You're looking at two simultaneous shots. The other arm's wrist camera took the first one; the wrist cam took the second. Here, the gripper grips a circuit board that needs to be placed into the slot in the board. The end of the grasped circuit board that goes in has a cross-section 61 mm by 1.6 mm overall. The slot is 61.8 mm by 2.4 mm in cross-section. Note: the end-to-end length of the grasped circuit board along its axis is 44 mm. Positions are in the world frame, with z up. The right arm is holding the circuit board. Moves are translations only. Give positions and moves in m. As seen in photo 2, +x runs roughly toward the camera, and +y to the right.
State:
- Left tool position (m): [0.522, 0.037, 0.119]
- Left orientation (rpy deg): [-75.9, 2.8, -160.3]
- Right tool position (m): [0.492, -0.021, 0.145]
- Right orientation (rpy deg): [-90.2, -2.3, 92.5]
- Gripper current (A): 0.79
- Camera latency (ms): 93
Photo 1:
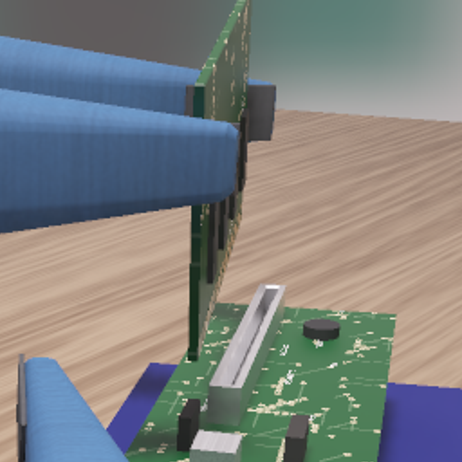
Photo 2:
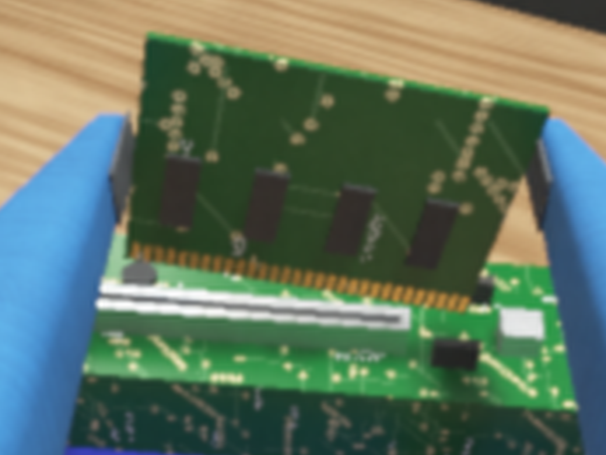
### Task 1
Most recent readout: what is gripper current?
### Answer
0.79 A
